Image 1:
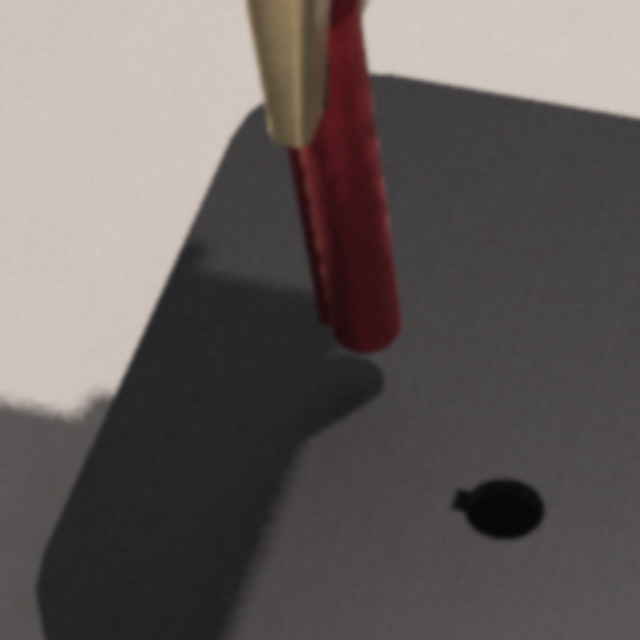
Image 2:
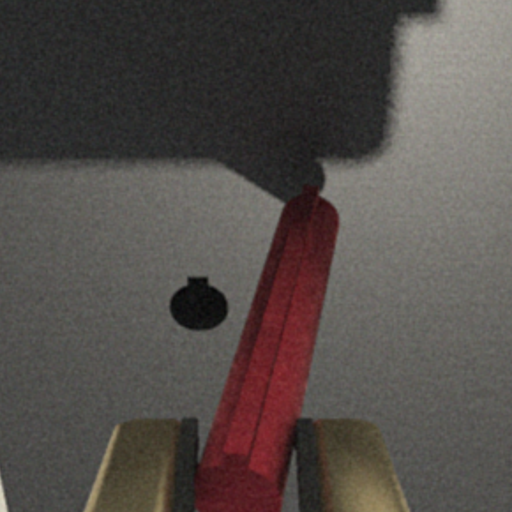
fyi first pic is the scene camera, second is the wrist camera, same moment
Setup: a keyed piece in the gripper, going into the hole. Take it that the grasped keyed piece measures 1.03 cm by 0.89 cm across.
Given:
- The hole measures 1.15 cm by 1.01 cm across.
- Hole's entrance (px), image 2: (199, 307)
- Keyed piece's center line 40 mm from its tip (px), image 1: (332, 105)
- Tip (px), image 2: (309, 220)
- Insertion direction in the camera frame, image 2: [0.00, -0.56, 0.83]
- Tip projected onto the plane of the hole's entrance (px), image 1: (367, 375)
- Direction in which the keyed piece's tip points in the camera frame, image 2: [0.18, -0.51, 0.84]
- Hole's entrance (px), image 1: (504, 509)

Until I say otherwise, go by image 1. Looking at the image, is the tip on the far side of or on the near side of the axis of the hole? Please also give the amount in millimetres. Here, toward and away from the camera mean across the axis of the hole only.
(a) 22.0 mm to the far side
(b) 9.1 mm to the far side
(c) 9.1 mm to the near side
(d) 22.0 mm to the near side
a

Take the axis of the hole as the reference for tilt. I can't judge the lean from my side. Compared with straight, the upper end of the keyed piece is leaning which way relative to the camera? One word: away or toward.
toward

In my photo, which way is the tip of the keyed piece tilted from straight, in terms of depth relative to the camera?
Away from the camera
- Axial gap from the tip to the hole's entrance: 8.9 mm

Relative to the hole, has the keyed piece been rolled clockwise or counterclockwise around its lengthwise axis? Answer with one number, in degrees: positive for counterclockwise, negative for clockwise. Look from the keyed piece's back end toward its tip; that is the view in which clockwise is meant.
0
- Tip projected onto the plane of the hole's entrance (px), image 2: (306, 191)
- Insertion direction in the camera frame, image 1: [0.01, 0.52, 0.85]
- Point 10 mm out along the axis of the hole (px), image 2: (196, 345)
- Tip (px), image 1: (366, 324)
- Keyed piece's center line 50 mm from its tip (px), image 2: (247, 456)
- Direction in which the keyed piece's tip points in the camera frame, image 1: [0.10, 0.37, 0.92]

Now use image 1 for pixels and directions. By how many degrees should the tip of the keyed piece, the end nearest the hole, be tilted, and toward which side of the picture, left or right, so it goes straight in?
5° to the left
